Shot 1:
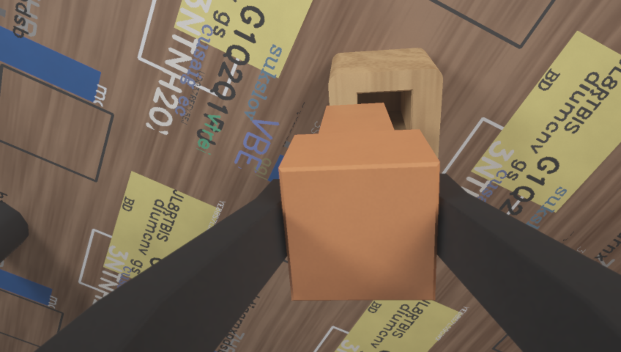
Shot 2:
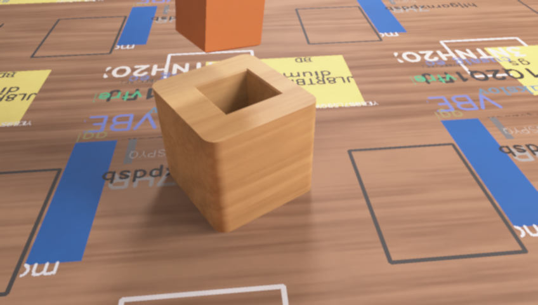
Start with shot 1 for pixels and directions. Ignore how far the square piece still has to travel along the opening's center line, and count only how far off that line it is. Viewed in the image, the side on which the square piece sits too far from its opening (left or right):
Left

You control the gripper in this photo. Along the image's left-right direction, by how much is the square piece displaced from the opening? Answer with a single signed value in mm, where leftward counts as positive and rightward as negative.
+19.1 mm

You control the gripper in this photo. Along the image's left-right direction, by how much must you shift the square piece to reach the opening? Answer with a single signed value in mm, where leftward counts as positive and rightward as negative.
-19.1 mm

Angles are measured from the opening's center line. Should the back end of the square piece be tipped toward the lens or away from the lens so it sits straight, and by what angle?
Away from the lens, 8.0°

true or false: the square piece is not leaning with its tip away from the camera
false
